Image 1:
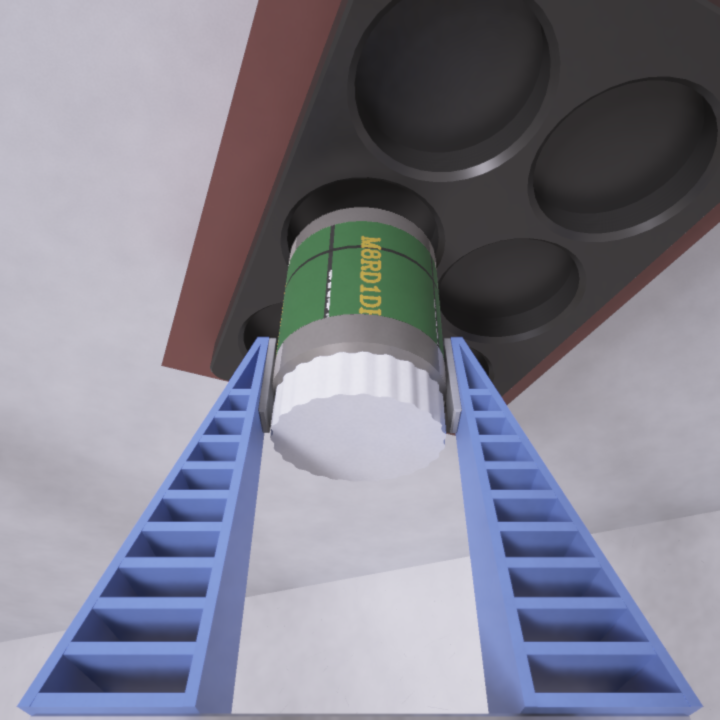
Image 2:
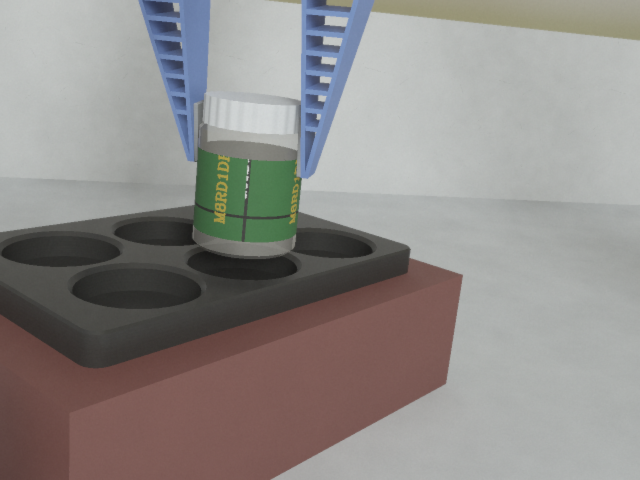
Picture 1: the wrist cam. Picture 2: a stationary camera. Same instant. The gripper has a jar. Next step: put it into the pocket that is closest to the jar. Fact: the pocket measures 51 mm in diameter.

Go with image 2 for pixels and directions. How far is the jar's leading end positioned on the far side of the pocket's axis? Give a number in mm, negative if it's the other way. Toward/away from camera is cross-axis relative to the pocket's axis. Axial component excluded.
-1
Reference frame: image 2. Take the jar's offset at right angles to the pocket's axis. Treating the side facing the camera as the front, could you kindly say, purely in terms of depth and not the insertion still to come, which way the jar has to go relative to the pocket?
Toward the back
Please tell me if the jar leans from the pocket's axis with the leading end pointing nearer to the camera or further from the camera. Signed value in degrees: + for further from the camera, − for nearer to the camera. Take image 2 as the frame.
0
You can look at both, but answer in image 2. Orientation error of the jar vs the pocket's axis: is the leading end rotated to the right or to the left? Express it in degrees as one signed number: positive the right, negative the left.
-1
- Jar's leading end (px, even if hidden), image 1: [362, 262]
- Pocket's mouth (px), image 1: [362, 247]
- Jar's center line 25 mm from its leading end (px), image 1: [361, 320]
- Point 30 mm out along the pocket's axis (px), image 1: [362, 314]
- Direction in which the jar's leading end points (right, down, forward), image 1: [0.02, -0.79, 0.61]
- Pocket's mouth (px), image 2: [243, 260]
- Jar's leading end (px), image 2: [243, 244]
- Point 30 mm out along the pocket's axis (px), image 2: [247, 197]
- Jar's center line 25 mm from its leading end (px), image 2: [248, 191]
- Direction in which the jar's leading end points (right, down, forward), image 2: [-0.11, 0.96, 0.28]
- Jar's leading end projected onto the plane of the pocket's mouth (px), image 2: [242, 260]
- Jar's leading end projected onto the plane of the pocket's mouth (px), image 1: [362, 246]
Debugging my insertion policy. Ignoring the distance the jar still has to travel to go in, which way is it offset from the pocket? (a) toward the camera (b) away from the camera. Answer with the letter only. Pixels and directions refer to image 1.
a
